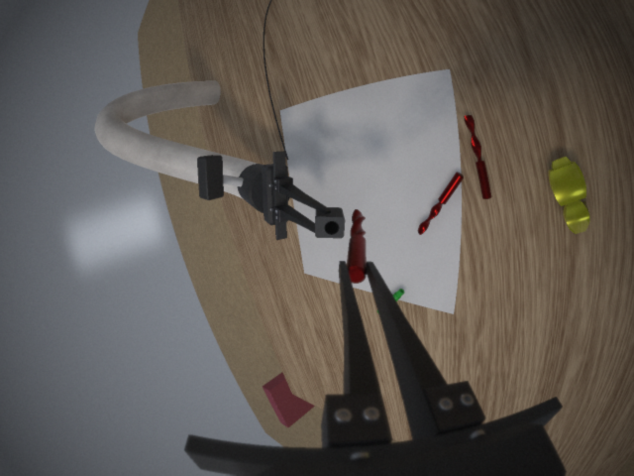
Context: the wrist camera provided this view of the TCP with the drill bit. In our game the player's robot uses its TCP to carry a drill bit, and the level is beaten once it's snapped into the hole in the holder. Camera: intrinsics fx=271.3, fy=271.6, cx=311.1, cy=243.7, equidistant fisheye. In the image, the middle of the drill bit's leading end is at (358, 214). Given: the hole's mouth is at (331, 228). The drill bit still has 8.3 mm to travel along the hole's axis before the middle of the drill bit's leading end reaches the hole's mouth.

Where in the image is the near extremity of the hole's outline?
(329, 221)
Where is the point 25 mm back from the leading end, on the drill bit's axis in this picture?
(358, 224)
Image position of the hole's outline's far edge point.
(333, 234)
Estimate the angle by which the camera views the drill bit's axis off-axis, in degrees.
20°
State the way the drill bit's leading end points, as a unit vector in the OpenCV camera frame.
[0.17, -0.45, 0.88]
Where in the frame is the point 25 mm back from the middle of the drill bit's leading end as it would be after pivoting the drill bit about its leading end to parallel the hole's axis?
(362, 224)
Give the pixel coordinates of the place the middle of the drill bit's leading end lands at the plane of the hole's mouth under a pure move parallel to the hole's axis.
(357, 211)
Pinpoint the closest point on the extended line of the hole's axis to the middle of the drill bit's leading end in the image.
(332, 231)
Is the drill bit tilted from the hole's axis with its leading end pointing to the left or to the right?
right
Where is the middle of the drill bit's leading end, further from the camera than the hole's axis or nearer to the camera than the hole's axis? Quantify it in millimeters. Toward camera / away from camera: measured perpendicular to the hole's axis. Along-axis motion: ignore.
nearer, 9.9 mm
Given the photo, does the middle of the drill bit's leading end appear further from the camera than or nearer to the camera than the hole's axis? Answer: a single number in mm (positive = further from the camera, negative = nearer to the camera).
-9.9
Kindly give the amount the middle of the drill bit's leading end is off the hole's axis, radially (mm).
29.9 mm
